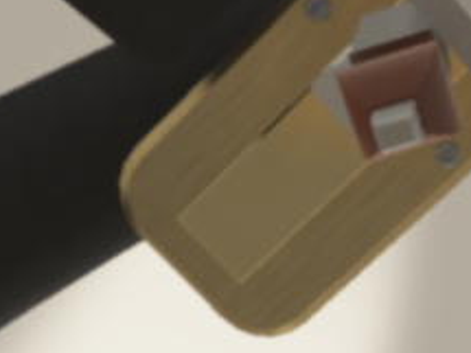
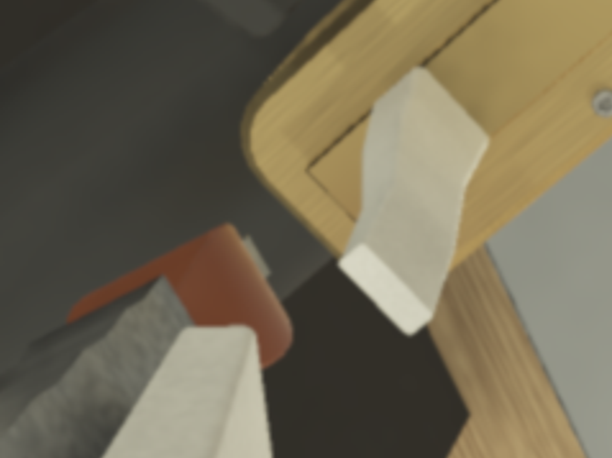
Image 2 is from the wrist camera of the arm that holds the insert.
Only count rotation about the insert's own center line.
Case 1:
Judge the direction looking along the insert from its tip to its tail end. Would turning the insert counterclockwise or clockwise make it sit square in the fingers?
counterclockwise
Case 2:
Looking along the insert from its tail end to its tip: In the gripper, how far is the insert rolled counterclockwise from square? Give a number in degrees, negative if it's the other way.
26
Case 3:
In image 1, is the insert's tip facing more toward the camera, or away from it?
toward
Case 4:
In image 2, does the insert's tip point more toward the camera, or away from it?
away
